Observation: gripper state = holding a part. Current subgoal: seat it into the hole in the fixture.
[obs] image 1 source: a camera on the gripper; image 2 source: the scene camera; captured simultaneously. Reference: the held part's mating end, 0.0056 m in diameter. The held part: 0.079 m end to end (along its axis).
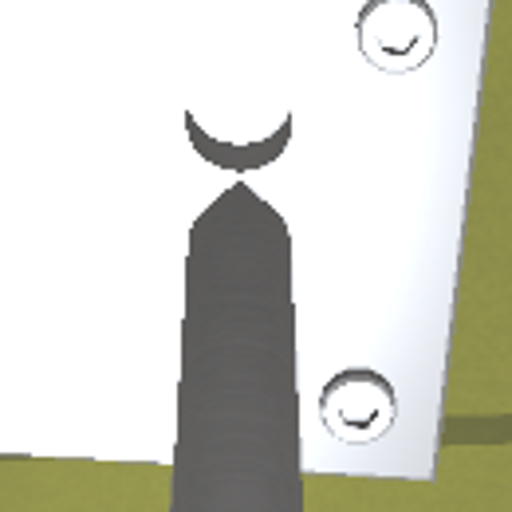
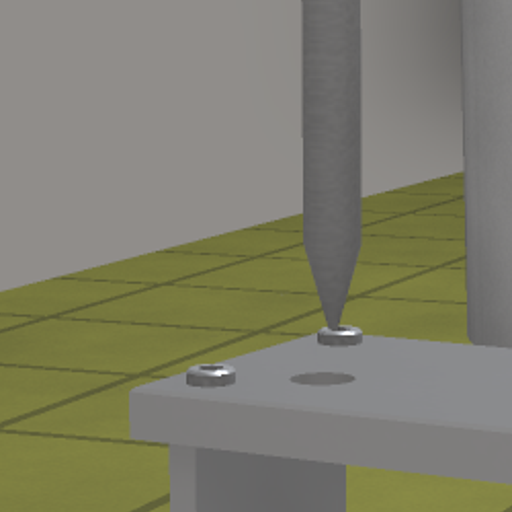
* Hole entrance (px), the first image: (239, 121)
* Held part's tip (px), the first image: (239, 186)
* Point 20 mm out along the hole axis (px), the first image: (238, 258)
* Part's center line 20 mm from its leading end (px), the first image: (238, 335)
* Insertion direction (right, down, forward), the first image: [-0.01, -0.41, 0.91]
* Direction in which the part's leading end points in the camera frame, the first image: [-0.01, -0.40, 0.91]
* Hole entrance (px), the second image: (322, 378)
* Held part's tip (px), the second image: (333, 329)
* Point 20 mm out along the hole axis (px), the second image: (321, 172)
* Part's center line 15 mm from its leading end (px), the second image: (332, 176)
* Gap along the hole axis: 4 mm
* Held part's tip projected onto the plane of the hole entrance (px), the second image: (333, 374)
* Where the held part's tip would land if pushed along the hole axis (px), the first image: (240, 159)

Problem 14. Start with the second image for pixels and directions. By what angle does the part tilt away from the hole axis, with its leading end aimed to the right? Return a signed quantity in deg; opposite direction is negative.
+0.1

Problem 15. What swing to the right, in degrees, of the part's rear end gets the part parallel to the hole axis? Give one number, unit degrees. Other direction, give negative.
+0.1

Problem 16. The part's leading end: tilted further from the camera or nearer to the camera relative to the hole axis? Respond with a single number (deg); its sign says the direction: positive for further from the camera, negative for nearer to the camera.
+0.3

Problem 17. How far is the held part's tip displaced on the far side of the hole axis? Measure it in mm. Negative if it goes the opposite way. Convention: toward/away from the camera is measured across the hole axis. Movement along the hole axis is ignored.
+2

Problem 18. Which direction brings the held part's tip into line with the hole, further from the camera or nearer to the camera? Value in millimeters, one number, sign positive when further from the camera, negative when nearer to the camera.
-2
